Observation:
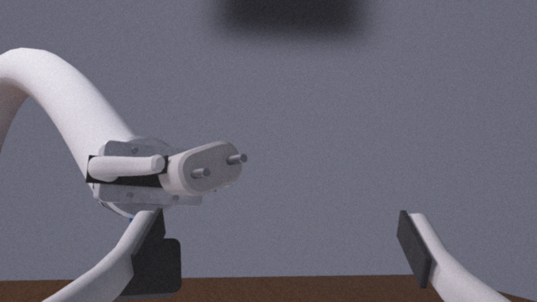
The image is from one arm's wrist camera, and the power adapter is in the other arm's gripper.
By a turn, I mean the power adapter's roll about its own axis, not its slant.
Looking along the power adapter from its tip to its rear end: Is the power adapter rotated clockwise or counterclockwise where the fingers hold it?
counterclockwise
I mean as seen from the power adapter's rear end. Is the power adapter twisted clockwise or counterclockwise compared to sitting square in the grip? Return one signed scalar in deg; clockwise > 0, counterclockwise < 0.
25
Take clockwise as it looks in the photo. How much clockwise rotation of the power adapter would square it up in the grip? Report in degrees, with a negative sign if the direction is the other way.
25
